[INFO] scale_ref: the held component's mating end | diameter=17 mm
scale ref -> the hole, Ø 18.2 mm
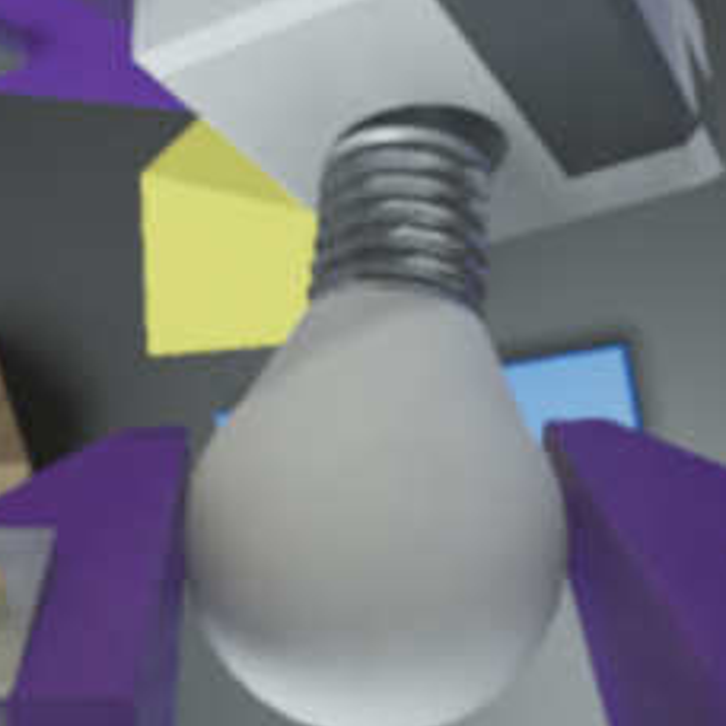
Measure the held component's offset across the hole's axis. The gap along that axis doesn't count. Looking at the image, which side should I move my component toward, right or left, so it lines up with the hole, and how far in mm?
Right, 1.3 mm

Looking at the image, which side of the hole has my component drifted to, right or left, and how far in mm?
Left, 1.3 mm

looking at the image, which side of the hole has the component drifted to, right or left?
left

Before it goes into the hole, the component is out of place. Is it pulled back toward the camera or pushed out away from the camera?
Pulled back

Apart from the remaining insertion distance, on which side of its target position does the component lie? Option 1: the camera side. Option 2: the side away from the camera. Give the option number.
1

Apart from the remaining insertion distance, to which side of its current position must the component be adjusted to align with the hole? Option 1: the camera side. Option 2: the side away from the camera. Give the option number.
2

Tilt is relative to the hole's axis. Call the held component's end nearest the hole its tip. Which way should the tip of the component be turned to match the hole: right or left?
Left

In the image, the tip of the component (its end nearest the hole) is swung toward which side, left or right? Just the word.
right

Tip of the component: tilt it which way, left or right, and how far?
8° to the left
